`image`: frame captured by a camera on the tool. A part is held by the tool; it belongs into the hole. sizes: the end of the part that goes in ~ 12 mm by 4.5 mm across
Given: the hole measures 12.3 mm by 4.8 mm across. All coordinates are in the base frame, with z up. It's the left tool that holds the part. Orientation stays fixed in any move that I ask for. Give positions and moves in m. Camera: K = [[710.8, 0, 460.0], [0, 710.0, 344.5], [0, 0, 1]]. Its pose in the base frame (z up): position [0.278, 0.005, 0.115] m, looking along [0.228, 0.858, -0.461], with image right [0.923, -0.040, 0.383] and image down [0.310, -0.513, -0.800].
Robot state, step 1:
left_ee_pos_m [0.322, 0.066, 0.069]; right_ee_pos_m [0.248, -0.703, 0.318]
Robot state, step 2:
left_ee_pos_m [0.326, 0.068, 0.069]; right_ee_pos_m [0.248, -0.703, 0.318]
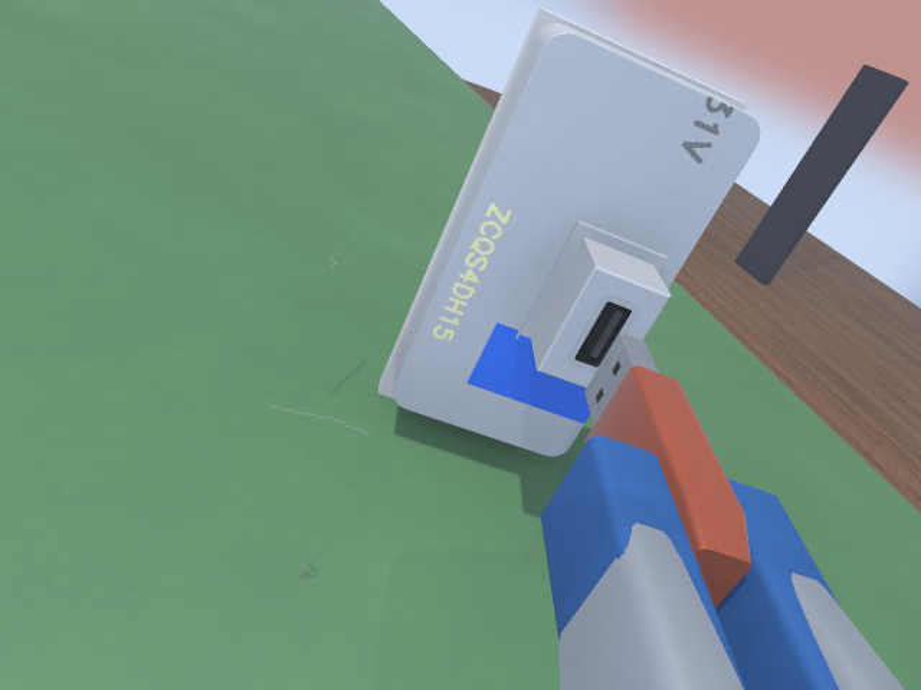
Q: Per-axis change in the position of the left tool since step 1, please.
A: [0.004, 0.002, 0.000]
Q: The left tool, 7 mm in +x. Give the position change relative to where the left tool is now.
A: [0.007, 0.000, 0.000]
